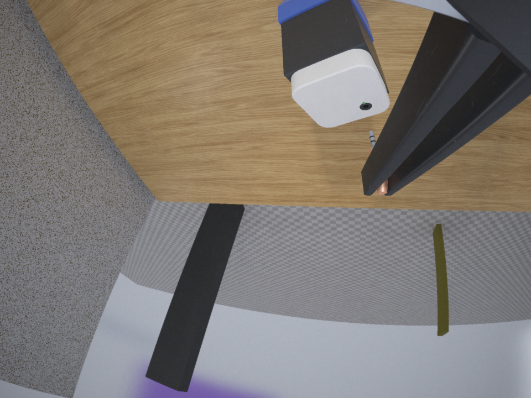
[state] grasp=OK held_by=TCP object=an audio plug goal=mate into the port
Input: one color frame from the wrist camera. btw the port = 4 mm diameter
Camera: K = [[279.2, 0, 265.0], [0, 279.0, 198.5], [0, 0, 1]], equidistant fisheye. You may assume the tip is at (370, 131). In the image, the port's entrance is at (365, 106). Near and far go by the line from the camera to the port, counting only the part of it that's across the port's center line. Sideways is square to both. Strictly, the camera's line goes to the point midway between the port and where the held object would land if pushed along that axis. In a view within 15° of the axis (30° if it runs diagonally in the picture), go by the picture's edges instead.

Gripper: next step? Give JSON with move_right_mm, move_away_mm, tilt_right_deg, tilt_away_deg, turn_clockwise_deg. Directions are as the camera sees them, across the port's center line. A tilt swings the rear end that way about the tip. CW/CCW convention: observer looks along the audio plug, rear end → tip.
{"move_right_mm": 0.1, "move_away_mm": -0.2, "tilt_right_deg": -1, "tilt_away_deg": -1, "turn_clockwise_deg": 0}

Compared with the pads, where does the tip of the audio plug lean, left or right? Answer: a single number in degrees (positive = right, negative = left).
-2

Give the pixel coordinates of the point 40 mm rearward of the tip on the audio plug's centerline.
(382, 188)

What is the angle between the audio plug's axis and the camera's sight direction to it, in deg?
61°

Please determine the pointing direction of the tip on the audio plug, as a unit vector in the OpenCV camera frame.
[-0.03, -0.95, 0.31]

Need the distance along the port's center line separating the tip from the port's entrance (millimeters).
20.5 mm

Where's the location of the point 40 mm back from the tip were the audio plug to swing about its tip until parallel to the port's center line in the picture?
(380, 188)

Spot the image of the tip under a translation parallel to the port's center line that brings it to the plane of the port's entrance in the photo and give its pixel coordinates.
(365, 106)

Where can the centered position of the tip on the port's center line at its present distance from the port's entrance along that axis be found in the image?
(371, 131)
